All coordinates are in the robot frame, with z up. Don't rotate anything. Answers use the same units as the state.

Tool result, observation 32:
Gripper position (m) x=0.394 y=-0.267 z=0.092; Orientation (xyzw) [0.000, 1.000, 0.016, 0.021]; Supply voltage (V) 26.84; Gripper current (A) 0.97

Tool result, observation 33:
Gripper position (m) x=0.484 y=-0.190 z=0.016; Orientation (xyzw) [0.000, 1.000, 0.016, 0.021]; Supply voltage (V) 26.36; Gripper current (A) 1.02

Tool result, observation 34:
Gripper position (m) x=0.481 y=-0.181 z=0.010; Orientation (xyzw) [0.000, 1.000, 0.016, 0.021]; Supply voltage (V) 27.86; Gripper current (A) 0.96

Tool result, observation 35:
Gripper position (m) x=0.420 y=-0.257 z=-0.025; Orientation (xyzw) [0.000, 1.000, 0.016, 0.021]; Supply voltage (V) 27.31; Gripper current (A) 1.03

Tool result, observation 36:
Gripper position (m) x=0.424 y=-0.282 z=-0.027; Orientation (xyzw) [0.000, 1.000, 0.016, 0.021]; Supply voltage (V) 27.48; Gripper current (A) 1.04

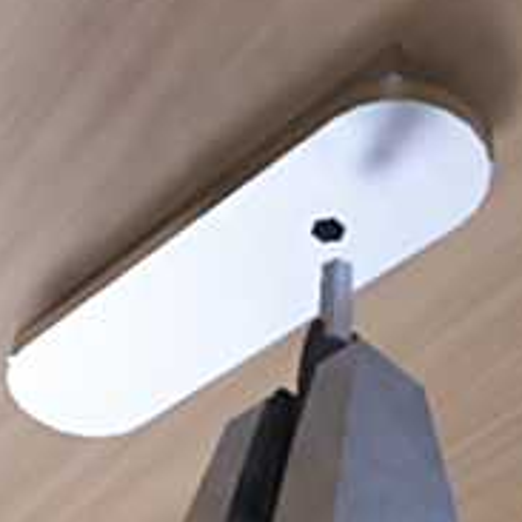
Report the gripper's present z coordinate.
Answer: -0.027 m
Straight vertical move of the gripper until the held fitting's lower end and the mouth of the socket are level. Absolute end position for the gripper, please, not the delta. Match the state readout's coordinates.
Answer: x=0.424 y=-0.282 z=-0.039
